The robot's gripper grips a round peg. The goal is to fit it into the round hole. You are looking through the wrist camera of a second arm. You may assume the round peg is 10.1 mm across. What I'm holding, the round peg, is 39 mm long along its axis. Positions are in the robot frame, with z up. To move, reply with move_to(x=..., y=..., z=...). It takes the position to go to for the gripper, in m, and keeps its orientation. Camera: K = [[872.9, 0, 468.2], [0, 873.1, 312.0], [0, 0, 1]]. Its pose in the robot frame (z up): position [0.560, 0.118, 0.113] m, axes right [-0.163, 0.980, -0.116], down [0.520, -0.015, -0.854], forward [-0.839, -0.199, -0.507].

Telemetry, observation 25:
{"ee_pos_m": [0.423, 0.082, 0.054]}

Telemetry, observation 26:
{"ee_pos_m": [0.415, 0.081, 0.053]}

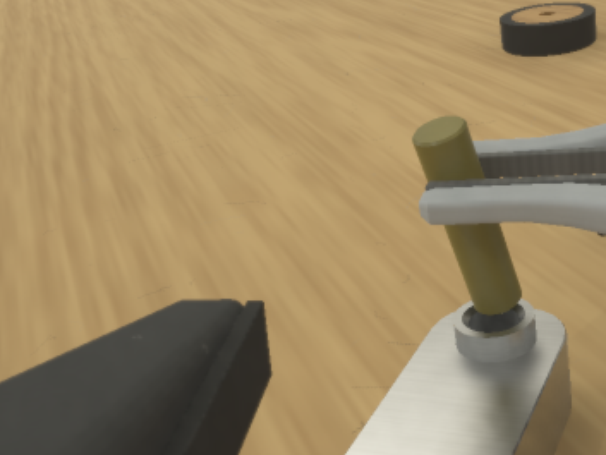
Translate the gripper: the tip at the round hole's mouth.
move_to(x=0.419, y=0.080, z=0.052)

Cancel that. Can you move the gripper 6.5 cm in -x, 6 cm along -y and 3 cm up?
move_to(x=0.350, y=0.021, z=0.083)

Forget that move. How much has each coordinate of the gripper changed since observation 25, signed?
[-0.008, -0.001, -0.001]
